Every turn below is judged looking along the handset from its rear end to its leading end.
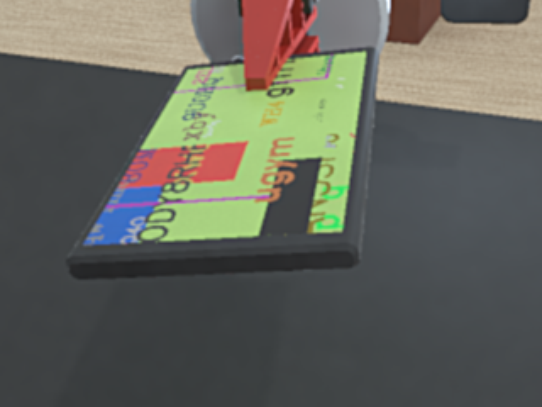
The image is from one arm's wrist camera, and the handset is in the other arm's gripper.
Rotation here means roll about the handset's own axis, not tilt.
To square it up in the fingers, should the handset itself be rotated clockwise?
no
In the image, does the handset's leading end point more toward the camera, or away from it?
toward
